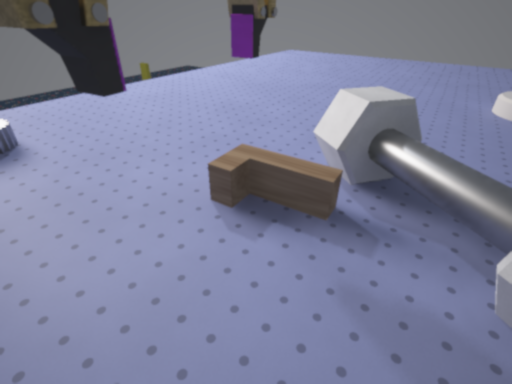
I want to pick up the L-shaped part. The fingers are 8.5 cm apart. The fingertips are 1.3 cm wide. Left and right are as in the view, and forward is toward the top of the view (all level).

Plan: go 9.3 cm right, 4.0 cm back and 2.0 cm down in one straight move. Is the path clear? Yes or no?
Yes
